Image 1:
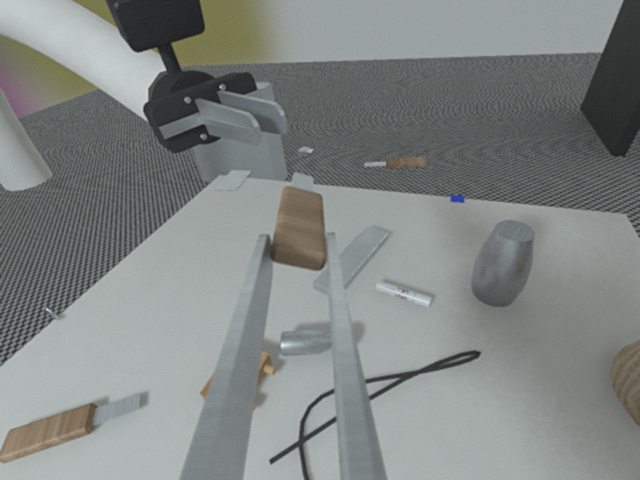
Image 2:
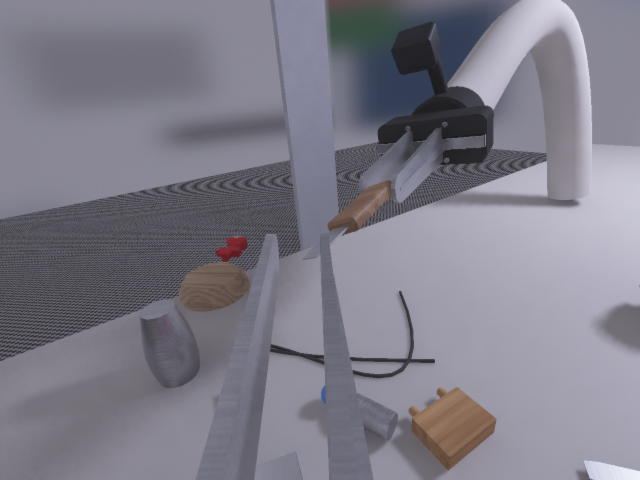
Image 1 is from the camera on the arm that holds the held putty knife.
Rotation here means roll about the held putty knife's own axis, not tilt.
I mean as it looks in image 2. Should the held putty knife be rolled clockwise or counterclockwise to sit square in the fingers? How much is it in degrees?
clockwise, 16.5°
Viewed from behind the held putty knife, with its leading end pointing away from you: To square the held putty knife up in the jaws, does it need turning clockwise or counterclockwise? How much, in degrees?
counterclockwise, 16.5°
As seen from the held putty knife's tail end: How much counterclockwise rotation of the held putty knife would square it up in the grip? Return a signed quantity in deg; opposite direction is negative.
16.5
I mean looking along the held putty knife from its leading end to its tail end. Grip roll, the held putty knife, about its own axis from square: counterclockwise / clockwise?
counterclockwise
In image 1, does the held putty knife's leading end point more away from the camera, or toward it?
away
